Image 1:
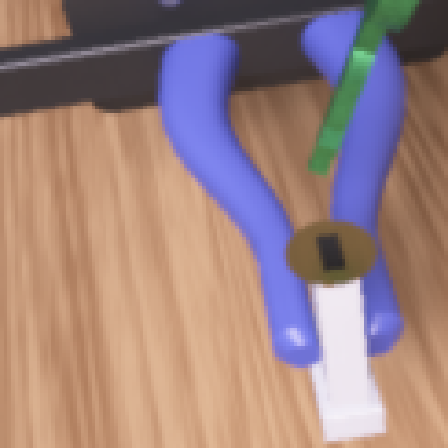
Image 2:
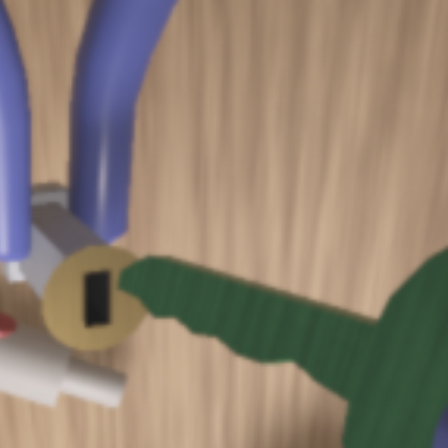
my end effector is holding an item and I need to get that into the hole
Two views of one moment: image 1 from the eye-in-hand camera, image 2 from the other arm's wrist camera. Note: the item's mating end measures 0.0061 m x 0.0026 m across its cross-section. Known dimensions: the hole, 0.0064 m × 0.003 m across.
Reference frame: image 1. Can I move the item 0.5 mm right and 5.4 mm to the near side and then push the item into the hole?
No. Swing the item's tail end 22° left, pivoting on its leading end. Turn it 16° counterclockwise, as seen from its tail end. Then make that move, and slide it straight in.
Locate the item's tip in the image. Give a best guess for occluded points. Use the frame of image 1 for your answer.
(317, 169)
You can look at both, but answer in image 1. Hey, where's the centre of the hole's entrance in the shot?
(330, 252)
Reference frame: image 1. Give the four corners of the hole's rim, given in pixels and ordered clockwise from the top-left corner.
(315, 236), (337, 233), (346, 268), (324, 271)
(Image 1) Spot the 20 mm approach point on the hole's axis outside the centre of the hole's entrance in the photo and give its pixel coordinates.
(318, 133)
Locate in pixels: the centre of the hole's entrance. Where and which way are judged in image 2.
(96, 299)
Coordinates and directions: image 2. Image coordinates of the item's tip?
(128, 279)
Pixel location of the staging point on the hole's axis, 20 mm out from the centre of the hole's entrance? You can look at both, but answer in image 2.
(168, 375)
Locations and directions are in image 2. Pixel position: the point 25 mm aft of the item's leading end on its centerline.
(376, 368)
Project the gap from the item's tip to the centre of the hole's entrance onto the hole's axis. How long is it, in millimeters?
9.7 mm
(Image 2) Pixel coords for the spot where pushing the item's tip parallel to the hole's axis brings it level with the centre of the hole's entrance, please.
(97, 251)
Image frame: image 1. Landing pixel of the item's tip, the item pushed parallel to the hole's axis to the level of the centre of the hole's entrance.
(323, 223)
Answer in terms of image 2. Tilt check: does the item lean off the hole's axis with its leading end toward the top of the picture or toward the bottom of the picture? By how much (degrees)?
Down, 2°
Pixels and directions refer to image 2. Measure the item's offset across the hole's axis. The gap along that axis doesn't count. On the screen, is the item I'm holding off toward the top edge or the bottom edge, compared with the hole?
top
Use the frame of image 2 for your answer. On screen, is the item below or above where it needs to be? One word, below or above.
above
